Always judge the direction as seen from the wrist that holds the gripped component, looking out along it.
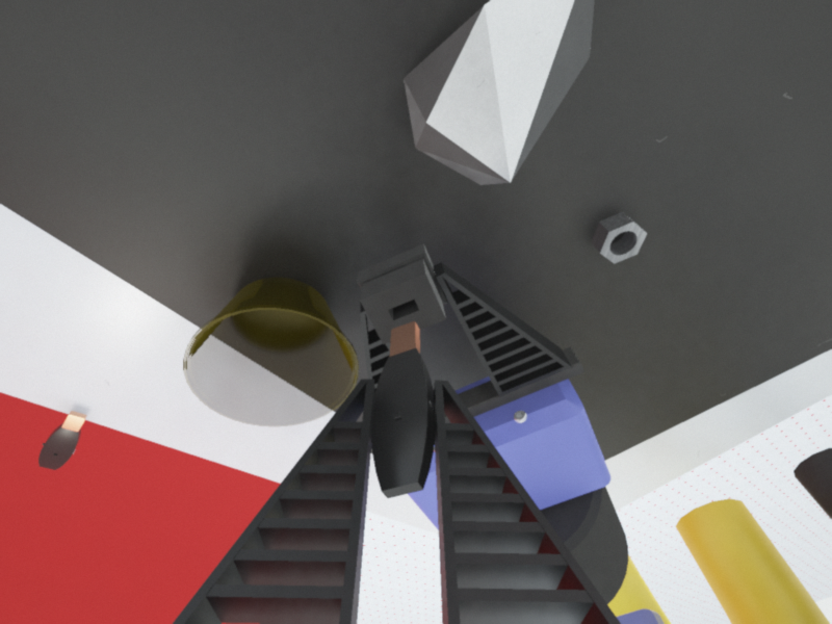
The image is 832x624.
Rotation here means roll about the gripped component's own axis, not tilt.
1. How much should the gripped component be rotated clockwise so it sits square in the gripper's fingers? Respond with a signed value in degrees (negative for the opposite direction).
25.4
